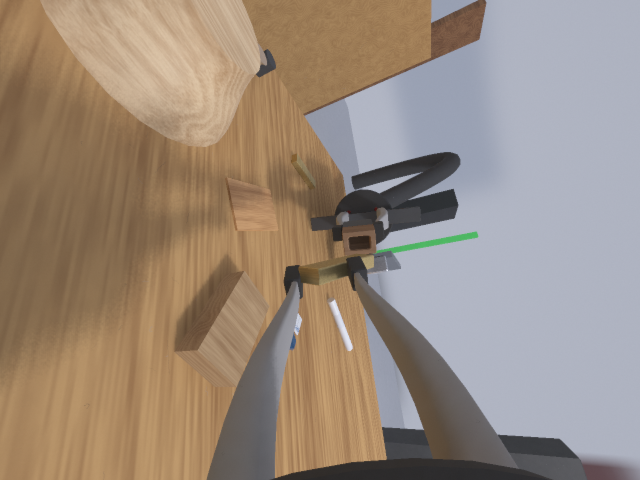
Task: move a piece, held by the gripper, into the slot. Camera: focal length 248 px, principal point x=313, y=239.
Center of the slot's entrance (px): x=359, y=243
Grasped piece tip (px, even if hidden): x=364, y=260
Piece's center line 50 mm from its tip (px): x=317, y=273
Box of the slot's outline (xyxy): [347, 235, 370, 250]
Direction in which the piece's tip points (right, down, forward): [0.66, -0.08, 0.75]
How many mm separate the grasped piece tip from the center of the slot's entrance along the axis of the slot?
Unclear from this far: probably 13 to 33 mm. A closer look would help.
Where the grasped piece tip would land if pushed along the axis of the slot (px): x=362, y=248
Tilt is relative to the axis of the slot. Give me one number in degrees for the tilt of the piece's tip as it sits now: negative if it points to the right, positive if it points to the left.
-30.8°
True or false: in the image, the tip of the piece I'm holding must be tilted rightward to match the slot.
False
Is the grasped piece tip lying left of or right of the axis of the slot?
Right
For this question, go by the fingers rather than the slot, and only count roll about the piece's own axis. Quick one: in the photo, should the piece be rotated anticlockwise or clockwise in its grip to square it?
It should be rotated anticlockwise in its grip.
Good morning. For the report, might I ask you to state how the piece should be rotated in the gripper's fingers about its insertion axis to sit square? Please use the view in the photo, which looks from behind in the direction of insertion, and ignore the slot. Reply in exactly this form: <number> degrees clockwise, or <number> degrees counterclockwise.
7.8 degrees counterclockwise
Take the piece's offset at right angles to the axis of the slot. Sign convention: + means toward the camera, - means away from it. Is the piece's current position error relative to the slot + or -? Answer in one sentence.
The error is -.
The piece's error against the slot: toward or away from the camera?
Away
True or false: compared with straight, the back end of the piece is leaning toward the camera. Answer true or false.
true
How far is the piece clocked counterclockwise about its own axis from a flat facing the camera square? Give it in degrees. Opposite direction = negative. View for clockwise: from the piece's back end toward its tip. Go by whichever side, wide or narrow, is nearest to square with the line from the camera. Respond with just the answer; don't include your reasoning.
-17.4
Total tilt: 34.5°
